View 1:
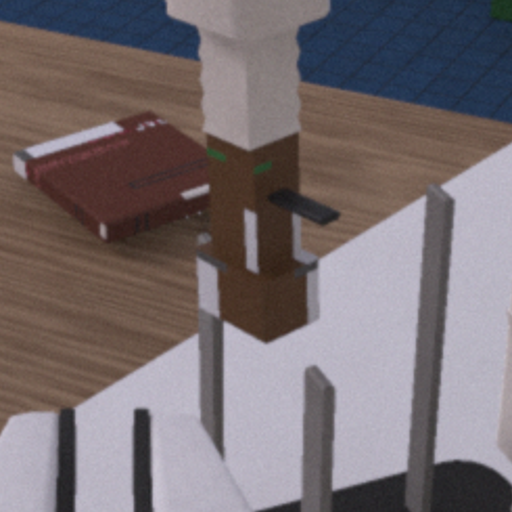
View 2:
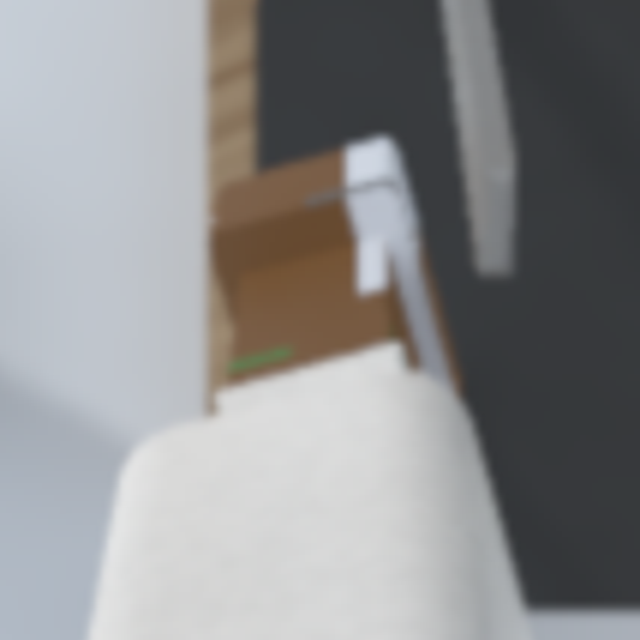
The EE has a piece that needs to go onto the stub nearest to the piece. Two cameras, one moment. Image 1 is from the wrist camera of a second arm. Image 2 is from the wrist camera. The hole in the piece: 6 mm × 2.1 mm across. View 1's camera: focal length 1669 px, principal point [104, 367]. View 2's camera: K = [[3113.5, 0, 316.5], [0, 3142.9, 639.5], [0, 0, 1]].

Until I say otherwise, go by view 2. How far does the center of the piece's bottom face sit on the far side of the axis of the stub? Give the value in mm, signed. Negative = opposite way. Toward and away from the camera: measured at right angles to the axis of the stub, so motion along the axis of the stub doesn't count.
-1.5
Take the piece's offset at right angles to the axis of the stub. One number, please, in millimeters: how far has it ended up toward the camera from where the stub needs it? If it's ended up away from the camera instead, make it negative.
+1.5 mm
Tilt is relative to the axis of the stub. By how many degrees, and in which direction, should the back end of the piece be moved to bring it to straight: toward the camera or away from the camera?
4°, away from the camera
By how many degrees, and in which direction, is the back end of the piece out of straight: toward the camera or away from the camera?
4°, toward the camera
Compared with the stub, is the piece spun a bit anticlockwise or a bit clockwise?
anticlockwise
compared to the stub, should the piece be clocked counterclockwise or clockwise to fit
clockwise
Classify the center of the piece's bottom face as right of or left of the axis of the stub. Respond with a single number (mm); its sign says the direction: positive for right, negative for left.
-8.0
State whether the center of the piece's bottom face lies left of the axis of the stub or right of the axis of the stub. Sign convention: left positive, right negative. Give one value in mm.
8.0
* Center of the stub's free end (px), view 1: [320, 375]
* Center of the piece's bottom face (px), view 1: [259, 314]
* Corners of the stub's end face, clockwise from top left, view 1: [309, 366], [315, 364], [331, 384], [325, 386]
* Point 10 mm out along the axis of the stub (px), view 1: [322, 307]
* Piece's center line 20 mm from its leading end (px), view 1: [253, 161]
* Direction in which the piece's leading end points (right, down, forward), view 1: [0.08, 0.86, 0.51]
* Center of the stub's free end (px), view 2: [497, 224]
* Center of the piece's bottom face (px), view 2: [338, 286]
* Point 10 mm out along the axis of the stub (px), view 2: [508, 296]
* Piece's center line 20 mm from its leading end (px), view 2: [335, 428]
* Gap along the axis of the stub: 10.8 mm
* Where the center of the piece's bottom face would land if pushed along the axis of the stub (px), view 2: [337, 210]
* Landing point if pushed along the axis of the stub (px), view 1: [258, 387]
